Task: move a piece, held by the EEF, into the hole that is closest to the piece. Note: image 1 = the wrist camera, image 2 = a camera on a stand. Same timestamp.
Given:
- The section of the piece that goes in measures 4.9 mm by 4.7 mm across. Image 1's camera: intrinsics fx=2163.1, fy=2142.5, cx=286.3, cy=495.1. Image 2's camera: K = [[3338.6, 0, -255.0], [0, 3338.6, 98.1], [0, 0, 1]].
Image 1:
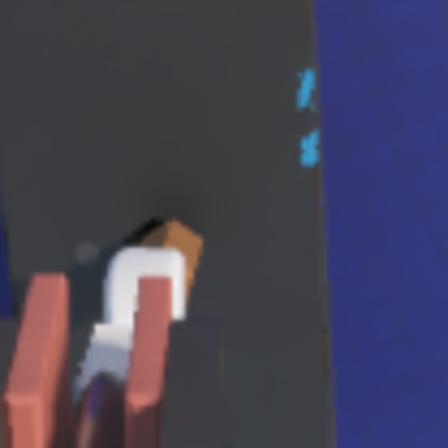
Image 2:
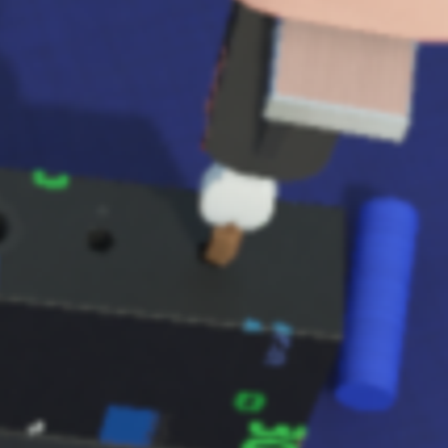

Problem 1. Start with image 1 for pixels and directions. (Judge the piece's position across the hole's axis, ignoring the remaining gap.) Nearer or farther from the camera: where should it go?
farther
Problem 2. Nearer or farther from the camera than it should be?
nearer
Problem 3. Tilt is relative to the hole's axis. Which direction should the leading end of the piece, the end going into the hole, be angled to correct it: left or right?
left
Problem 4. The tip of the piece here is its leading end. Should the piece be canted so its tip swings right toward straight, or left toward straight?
Left
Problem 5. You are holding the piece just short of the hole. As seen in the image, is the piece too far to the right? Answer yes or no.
Yes
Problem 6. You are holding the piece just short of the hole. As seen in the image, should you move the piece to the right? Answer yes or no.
No
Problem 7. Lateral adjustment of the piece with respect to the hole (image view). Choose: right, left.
Left
